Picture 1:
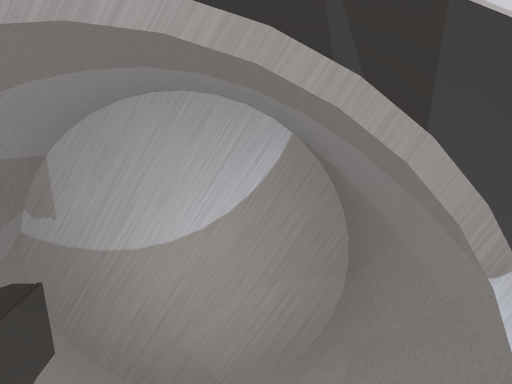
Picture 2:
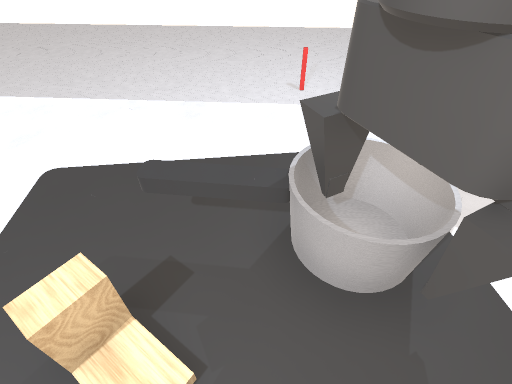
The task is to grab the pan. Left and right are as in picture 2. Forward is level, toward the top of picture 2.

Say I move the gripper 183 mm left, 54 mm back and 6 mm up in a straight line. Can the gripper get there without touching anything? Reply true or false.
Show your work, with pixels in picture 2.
Path of the gripper's tip: (375, 234) to (79, 302)
Height above the table: 28 mm to 35 mm
After 10 mm, a finger hits the pan at (300, 157).
Answer: false
